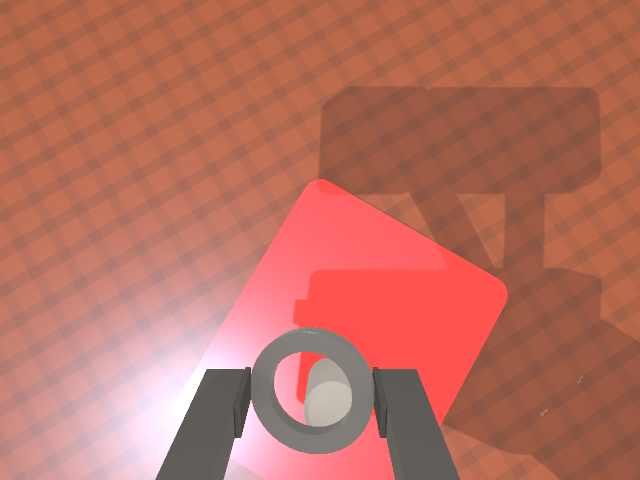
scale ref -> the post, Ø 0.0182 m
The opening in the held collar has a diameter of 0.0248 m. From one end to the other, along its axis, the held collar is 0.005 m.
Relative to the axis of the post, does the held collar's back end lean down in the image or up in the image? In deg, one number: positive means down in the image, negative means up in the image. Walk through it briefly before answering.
Leading end at (313, 386)
10 mm back along its center line: (304, 401)
If it were straight, that would be at (313, 393)
The difference has a component of 8.3 px down in the image
At about 3.75 px/mm, that's 8.3 / 3.75 = 2.2 mm
Its back end leans asin(2.2 / 10) = 13° that way, so its leading end points up in the image
=> +13
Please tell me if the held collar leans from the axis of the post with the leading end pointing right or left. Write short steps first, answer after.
Leading end at (313, 386)
10 mm back along its center line: (304, 401)
If it were straight, that would be at (313, 393)
The difference has a component of 8.4 px left
At about 3.63 px/mm, that's 8.4 / 3.63 = 2.3 mm
Its back end leans asin(2.3 / 10) = 13° that way, so its leading end points right
=> Right
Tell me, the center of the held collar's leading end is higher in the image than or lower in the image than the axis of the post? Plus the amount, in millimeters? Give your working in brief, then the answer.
Leading end at (313, 386), post at (332, 412)
Gap along the axis ≈ 6.9 mm
Pushed straight on, it lands at (313, 382)
Its miss has a component of 29.7 px up in the image
Scale that way ≈ 3.32 px/mm
Offset = 29.7 / 3.32 = 8.9 mm
=> Higher, 8.9 mm
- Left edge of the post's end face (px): (308, 412)
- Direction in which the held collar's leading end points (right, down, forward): [0.23, -0.10, 0.97]
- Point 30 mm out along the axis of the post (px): (335, 443)
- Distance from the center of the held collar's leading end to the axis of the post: 10.7 mm
